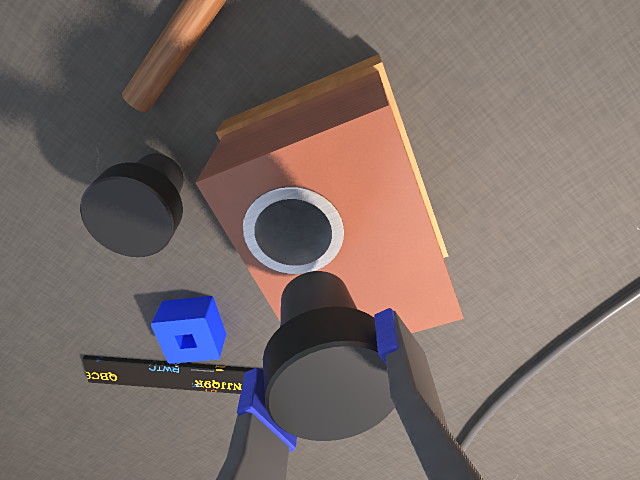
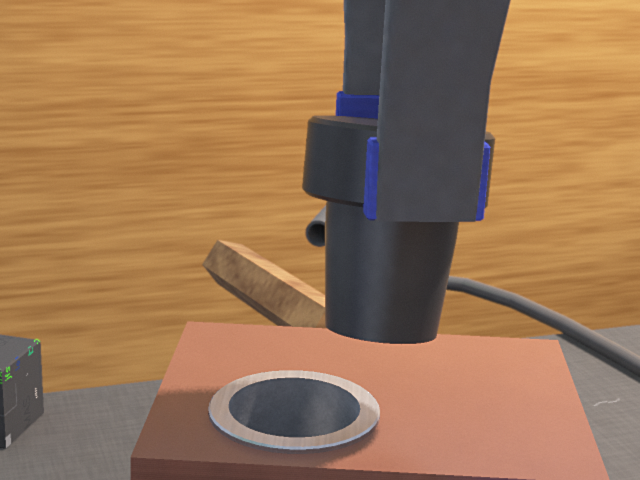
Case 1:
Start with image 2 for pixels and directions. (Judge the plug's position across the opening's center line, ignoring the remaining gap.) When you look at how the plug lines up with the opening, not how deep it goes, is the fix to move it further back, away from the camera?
No

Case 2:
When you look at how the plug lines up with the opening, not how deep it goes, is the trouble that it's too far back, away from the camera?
Yes

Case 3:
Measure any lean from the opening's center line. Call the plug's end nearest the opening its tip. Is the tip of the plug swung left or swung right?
It's swung left.

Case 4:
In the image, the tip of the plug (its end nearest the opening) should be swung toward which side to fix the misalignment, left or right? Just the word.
right

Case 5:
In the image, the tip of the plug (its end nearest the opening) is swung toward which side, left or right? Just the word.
left

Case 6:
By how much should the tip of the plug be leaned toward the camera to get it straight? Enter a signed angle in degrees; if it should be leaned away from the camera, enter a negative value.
-9.8°

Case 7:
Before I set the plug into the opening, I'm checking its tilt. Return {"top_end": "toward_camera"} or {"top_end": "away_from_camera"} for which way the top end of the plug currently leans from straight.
{"top_end": "away_from_camera"}

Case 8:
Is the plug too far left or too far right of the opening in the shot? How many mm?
Right, 18 mm

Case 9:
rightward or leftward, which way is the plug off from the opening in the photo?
rightward
